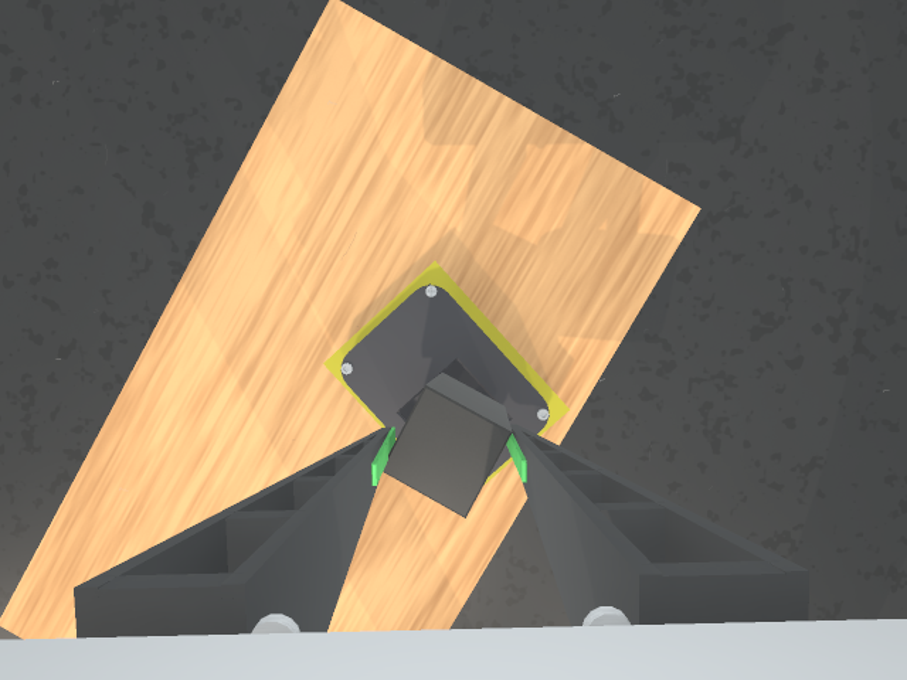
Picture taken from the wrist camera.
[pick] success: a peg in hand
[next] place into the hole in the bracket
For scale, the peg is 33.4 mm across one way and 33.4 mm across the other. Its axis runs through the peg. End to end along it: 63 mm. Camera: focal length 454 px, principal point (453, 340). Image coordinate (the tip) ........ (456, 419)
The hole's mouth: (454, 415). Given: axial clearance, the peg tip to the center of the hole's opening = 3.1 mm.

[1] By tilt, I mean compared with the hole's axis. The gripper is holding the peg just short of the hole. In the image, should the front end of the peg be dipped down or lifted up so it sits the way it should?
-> up
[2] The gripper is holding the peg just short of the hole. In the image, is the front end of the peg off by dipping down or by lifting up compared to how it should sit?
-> down
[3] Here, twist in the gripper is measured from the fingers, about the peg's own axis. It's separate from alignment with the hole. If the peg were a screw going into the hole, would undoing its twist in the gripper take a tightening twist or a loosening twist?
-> It would take a loosening twist of 29 degrees.
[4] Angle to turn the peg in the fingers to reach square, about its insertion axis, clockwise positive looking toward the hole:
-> -29°
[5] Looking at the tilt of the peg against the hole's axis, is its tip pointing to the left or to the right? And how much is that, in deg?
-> 3° right
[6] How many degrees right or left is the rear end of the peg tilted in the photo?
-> 3° left.
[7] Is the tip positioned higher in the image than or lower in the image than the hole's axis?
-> lower
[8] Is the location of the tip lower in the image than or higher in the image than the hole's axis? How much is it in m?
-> 0.001 m lower
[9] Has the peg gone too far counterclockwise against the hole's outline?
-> Yes
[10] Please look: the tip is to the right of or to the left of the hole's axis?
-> right
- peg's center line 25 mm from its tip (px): (453, 430)
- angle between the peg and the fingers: 5°
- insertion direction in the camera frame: [0.03, -0.05, 1.00]
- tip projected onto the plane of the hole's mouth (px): (456, 418)
